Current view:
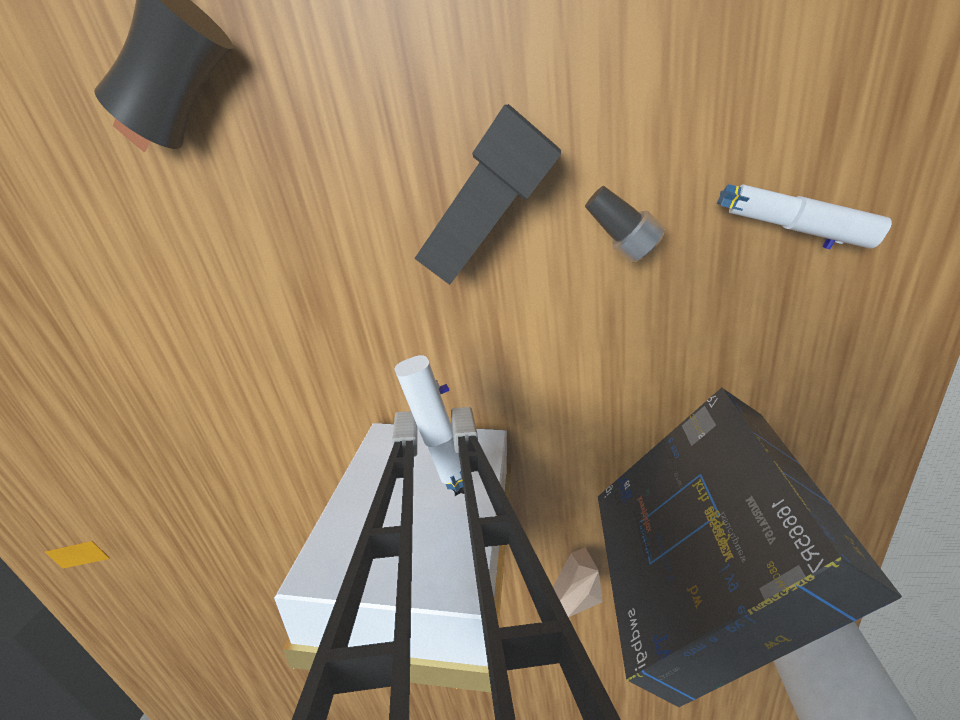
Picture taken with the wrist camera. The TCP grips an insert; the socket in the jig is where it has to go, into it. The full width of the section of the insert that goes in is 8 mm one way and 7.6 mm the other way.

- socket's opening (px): (459, 489)
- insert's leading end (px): (457, 485)
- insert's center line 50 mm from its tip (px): (419, 386)
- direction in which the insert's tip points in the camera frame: [0.23, 0.83, 0.50]
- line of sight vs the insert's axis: 45.6 deg
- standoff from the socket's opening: 10.8 mm
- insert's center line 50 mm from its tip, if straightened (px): (450, 378)
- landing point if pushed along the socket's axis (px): (458, 504)
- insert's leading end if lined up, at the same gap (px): (458, 469)

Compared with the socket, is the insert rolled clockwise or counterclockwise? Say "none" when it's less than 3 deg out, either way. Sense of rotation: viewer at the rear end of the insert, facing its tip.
counterclockwise

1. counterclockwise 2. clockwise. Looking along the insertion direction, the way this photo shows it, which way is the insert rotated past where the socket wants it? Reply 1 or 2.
1

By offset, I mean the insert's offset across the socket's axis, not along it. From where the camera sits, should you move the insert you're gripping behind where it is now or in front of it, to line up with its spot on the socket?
Behind

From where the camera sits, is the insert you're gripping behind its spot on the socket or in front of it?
In front

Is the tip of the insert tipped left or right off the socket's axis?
right

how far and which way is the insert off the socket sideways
1.0 mm left

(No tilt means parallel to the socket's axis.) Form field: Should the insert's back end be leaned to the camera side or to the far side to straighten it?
The back end should be leaned 2.6° to the far side.

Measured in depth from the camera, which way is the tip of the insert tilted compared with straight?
Away from the camera
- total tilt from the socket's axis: 12.8 deg
